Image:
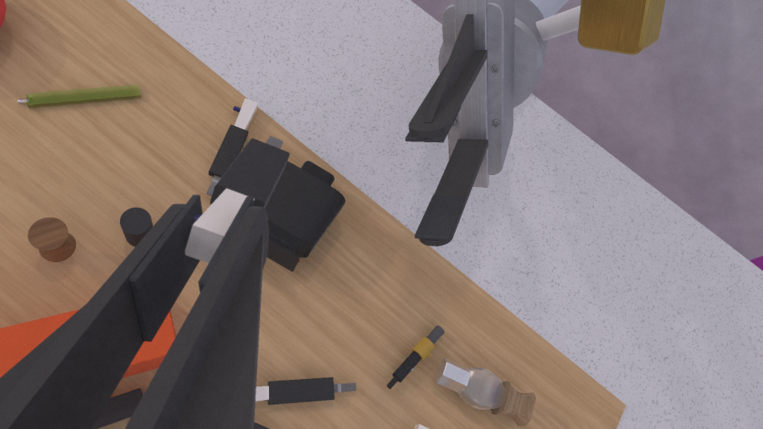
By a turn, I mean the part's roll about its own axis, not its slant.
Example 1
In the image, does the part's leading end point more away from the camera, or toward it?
away
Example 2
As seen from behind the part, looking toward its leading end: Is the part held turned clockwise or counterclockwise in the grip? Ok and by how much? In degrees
clockwise, 21°
